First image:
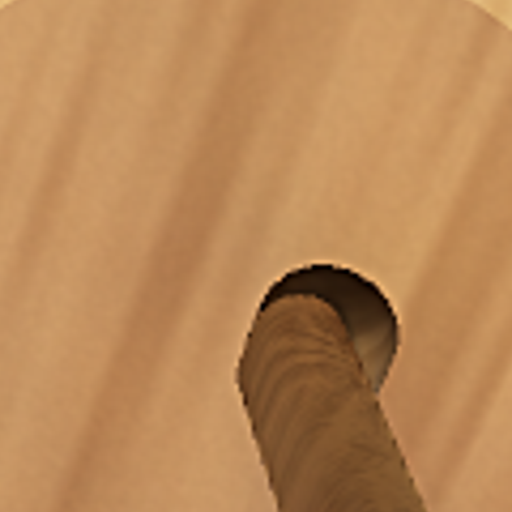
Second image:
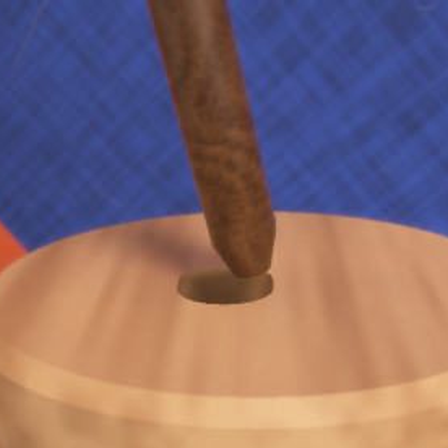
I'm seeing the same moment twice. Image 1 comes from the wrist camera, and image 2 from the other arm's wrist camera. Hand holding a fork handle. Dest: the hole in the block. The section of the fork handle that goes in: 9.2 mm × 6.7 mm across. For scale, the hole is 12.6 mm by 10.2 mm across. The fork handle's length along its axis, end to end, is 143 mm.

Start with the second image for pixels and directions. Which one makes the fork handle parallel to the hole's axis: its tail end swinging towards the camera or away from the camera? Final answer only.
Away
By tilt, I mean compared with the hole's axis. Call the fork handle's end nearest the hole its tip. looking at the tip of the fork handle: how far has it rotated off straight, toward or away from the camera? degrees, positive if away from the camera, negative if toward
+8°
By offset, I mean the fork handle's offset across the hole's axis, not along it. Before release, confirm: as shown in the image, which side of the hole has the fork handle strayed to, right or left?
Right
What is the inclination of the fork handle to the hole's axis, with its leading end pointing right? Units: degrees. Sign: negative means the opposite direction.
+12
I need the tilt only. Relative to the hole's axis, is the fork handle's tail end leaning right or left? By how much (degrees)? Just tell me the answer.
Left, 12°
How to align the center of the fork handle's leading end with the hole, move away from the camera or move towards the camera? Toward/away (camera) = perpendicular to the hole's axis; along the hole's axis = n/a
Away
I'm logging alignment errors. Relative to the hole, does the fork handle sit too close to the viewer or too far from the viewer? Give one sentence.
It sits too close to the viewer.
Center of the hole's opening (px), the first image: (321,347)
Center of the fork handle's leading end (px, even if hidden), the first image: (284,337)
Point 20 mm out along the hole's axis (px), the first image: (290,476)
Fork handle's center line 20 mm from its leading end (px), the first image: (327,451)
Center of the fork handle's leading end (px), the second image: (252,265)
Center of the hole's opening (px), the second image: (225,283)
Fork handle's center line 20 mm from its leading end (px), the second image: (205,75)
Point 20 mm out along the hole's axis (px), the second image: (222,87)
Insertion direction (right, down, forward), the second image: [0.00, 0.90, 0.43]
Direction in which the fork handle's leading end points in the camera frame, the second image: [0.21, 0.81, 0.55]
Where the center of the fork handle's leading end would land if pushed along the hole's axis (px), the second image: (252,285)
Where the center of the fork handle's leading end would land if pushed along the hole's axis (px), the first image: (287,324)
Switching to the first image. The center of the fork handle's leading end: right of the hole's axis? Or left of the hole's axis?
Left
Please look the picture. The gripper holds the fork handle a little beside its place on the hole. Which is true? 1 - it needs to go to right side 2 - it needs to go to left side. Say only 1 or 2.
1
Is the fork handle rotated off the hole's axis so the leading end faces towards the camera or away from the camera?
Away
